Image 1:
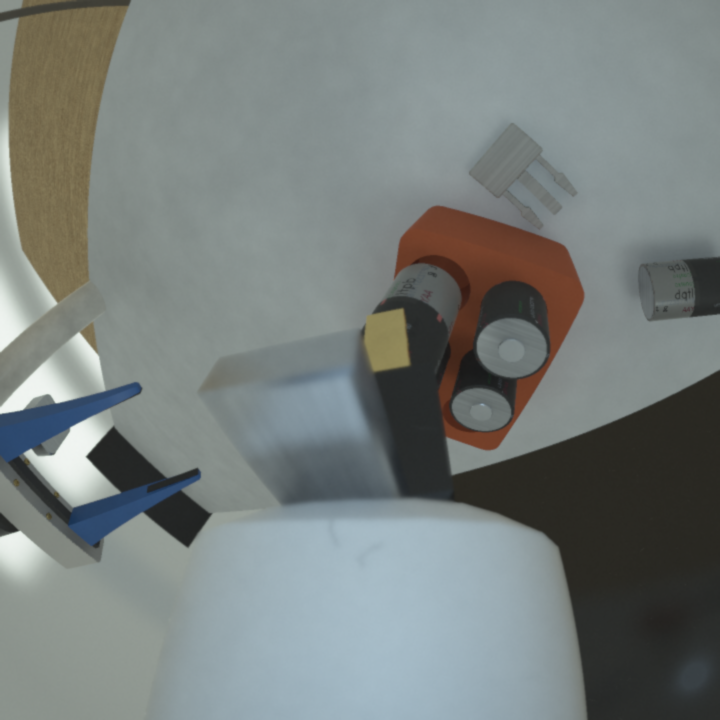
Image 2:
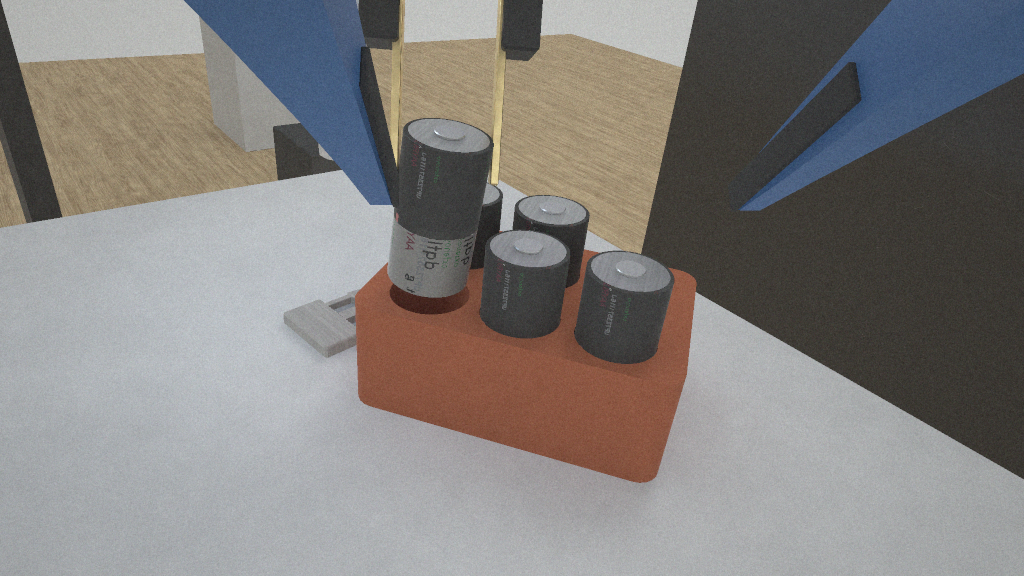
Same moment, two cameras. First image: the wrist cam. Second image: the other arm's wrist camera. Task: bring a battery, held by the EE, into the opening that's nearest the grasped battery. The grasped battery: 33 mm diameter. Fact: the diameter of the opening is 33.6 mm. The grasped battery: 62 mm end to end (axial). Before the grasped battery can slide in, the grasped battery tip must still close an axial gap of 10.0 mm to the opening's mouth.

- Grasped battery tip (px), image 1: (427, 294)
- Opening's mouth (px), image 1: (436, 287)
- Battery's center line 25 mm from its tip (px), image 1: (410, 327)
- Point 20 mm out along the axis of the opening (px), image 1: (427, 306)
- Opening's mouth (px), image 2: (429, 292)
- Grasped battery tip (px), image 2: (427, 274)
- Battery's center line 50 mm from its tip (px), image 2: (445, 162)
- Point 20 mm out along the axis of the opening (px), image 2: (431, 250)
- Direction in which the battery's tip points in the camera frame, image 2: [-0.20, 0.82, 0.54]
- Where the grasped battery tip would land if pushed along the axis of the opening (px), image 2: (427, 295)
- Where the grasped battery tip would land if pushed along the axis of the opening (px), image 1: (431, 285)
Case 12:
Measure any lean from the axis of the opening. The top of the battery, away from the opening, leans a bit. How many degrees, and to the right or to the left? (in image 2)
5.7° to the right
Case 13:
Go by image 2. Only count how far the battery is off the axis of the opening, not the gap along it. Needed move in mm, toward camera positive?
-2.3 mm
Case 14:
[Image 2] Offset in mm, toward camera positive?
2.3 mm
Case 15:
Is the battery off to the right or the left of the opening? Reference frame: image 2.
It's off to the left.
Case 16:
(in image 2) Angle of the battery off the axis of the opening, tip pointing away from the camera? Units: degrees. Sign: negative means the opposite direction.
+3.0
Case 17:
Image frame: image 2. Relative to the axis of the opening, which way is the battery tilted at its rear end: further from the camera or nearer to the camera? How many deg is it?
Nearer, 3.0°
